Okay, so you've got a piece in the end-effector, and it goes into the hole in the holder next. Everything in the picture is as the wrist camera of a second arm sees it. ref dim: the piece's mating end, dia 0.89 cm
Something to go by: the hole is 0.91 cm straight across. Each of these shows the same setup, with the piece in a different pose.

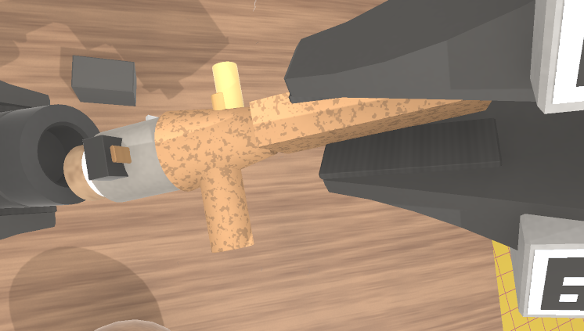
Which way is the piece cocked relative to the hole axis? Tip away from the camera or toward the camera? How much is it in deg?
Toward, 4 deg
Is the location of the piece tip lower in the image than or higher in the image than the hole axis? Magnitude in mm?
Lower, 3 mm
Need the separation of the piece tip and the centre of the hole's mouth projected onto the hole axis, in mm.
1 mm

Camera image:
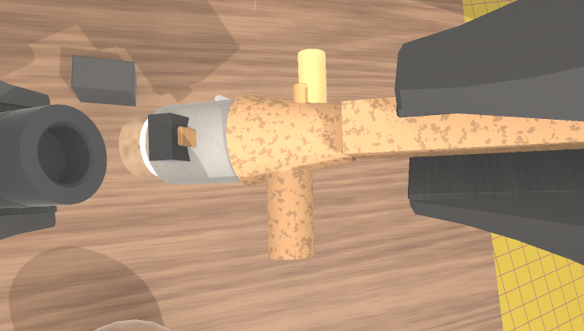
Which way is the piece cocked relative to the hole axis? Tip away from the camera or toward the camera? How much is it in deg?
Toward, 1 deg
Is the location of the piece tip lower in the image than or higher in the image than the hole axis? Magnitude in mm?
0 mm
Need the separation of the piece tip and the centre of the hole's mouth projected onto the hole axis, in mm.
13 mm
